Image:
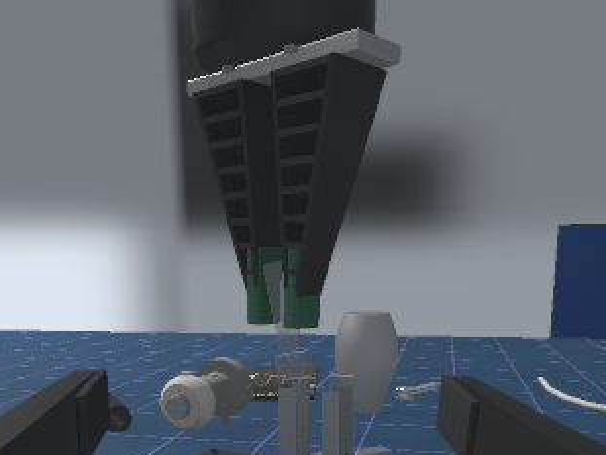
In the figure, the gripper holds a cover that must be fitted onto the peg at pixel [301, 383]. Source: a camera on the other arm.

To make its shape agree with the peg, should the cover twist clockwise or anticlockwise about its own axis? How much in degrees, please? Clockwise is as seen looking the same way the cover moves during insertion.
Can't tell exactly from this view: probably between 19 degrees clockwise and 8 degrees anticlockwise. I'd look again from closer, or from another side.

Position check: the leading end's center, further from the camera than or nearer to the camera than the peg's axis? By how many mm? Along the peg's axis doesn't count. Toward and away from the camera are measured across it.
Hard to tell from this view: probably between 8.0 mm nearer and 10.0 mm further. A closer look or another angle would help.

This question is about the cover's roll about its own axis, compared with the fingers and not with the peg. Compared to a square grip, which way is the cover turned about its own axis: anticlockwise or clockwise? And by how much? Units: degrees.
Can't tell exactly from this view: probably between 7 degrees anticlockwise and 35 degrees anticlockwise. I'd look again from closer, or from another side.

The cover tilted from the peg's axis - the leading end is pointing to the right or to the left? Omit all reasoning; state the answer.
Right

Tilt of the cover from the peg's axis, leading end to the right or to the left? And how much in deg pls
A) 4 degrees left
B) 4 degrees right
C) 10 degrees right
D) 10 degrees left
C
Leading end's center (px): x=296, y=377
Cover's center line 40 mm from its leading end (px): x=277, y=280
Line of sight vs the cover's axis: 85 degrees
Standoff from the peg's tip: 1.5 mm
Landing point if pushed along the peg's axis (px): x=296, y=381
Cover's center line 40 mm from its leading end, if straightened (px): x=295, y=278
